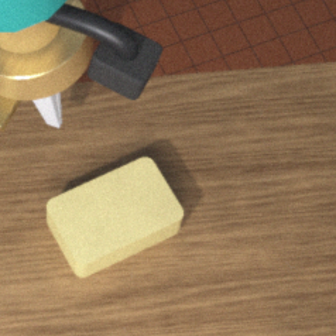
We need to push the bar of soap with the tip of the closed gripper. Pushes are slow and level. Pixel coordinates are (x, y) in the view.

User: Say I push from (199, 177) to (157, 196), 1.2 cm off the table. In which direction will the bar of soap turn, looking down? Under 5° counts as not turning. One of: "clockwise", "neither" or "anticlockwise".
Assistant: neither
